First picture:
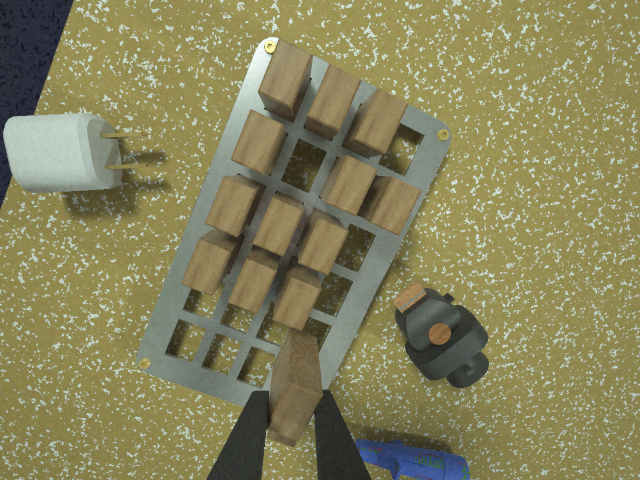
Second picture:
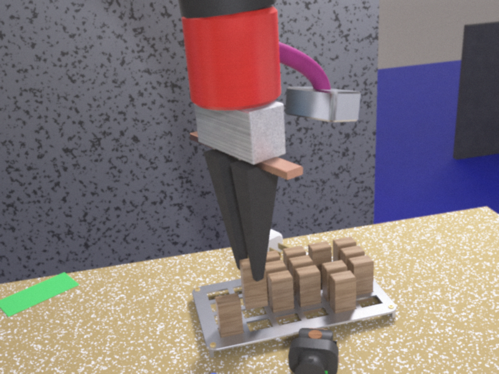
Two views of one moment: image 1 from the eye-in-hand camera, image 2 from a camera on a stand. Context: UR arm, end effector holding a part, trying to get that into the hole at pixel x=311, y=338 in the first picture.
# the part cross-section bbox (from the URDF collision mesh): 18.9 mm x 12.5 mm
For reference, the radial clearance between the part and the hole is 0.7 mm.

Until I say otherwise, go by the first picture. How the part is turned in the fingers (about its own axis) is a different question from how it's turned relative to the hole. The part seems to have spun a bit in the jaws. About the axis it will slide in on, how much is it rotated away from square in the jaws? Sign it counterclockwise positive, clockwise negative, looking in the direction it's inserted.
-24°
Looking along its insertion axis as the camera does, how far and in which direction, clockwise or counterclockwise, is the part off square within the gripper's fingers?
It's 24° clockwise off square in the fingers.
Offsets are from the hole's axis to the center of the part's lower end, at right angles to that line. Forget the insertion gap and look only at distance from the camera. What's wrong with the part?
Too close to the camera.
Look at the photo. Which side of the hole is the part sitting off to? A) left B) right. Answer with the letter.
A
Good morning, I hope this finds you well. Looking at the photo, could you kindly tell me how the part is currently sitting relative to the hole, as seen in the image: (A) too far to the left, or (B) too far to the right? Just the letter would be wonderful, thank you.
A
